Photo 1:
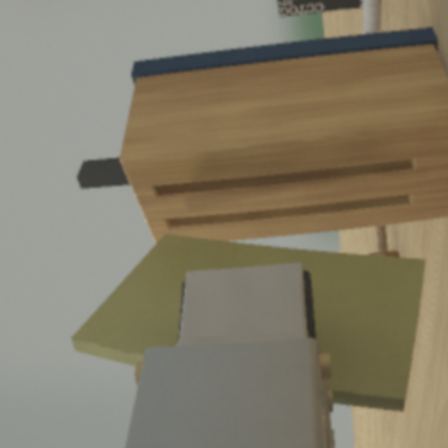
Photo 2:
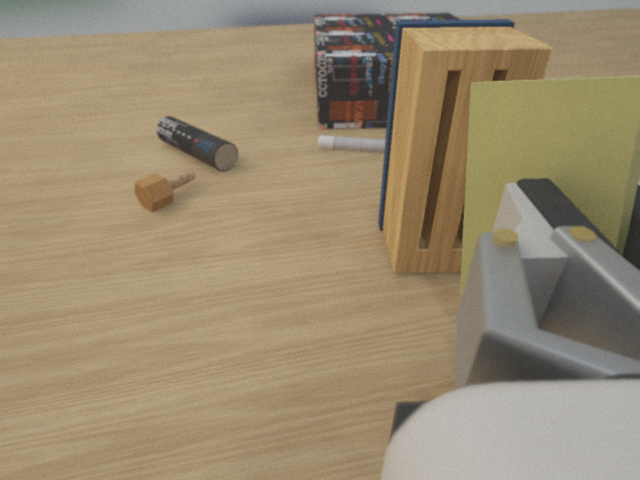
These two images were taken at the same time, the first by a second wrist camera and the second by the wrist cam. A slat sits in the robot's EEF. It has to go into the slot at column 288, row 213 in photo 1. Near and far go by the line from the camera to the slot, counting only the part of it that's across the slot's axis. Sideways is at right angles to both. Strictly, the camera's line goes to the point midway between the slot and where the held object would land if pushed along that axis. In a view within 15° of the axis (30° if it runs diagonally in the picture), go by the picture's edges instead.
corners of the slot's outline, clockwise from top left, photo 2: (448, 71), (462, 71), (428, 249), (418, 249)
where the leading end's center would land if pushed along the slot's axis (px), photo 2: (453, 171)
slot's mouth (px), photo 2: (437, 172)
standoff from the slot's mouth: 17.5 mm
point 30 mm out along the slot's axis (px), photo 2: (462, 219)
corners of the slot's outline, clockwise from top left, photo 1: (166, 220), (411, 195), (410, 204), (170, 228)
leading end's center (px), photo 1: (288, 253)
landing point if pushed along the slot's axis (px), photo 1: (285, 200)
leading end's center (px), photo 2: (469, 196)
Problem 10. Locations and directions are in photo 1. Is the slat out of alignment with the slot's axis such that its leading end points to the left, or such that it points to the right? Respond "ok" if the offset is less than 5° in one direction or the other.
right
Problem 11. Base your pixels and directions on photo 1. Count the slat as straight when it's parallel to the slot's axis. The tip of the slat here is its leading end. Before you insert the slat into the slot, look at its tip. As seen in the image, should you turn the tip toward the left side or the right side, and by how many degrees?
The left side, 17 degrees
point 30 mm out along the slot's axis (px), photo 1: (294, 306)
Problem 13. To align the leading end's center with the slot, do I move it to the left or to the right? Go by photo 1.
right
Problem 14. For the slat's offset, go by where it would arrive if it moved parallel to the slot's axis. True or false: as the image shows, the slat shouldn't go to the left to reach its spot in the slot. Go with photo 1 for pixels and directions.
True
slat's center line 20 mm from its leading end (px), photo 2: (520, 211)
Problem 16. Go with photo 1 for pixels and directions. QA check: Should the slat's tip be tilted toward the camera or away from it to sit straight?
The tip should be tilted 24° toward the camera.
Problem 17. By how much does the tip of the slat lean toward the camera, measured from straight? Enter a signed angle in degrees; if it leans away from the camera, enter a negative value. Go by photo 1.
-24°
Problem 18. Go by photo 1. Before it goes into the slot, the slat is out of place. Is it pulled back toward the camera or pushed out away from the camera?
Pulled back
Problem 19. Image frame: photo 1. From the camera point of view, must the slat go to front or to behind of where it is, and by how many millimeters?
To behind, 5.8 mm
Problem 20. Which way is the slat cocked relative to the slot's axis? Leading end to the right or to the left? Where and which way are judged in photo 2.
left
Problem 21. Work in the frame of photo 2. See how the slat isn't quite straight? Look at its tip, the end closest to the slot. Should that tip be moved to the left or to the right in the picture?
Right
